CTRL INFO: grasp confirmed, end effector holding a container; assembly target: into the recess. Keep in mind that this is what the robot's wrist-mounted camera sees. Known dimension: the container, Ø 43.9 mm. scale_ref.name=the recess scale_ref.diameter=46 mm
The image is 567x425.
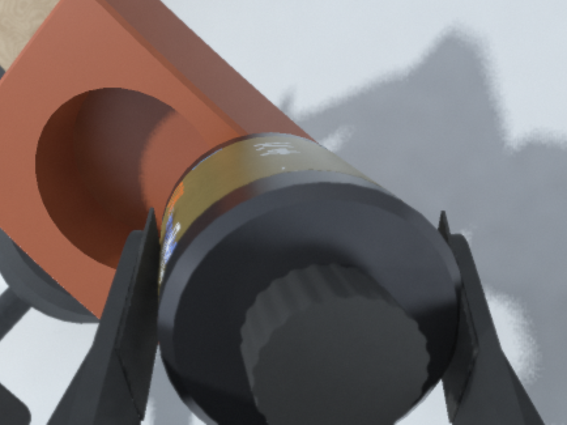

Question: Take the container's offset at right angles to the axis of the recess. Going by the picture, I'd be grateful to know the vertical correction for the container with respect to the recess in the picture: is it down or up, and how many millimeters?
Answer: Up, 5.3 mm
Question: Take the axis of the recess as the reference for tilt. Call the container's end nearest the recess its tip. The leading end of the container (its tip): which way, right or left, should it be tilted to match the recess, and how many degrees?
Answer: Right, 17°
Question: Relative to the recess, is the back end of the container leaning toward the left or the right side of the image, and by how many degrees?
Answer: Toward the right side, 17 degrees
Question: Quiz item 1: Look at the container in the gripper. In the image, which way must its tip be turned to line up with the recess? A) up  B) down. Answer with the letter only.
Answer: A
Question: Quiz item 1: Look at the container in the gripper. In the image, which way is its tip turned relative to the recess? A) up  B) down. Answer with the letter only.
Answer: B
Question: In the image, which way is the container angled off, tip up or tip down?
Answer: Tip down
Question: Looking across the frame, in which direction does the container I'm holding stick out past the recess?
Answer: To the right.
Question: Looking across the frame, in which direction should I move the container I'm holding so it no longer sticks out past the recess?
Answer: To the left.
